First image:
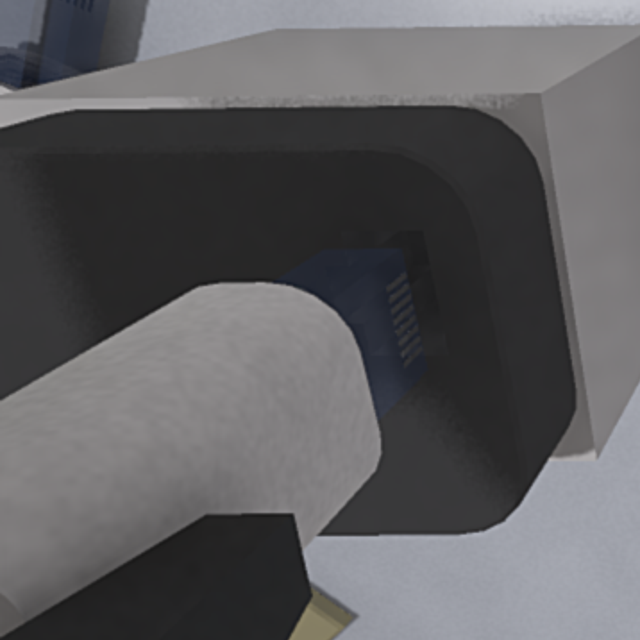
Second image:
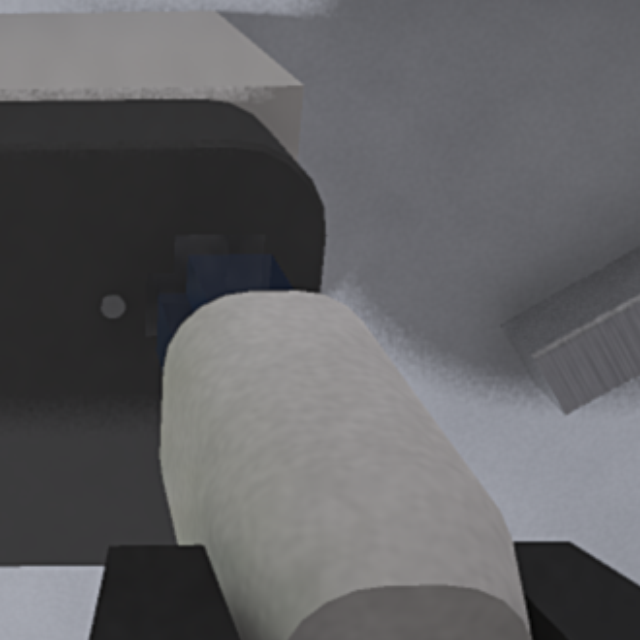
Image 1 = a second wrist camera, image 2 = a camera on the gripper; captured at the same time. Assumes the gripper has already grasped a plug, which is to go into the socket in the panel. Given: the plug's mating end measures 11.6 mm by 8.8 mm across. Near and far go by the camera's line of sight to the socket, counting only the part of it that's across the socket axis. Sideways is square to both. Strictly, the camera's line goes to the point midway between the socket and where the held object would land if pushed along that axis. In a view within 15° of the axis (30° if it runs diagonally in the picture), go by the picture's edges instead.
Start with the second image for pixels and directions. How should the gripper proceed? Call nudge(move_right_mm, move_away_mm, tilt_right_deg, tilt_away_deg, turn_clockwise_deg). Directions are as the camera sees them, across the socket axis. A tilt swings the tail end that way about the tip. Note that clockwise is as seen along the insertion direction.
nudge(-0.2, 0.0, 0, 0, 0)
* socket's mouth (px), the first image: (396, 294)
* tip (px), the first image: (378, 310)
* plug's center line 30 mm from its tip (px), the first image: (135, 508)
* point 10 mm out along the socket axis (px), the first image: (337, 341)
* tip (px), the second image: (225, 320)
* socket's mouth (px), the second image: (215, 304)
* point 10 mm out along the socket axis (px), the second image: (237, 355)
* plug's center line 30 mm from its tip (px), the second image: (319, 536)
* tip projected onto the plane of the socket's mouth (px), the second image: (217, 304)
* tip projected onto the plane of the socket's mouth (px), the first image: (397, 294)
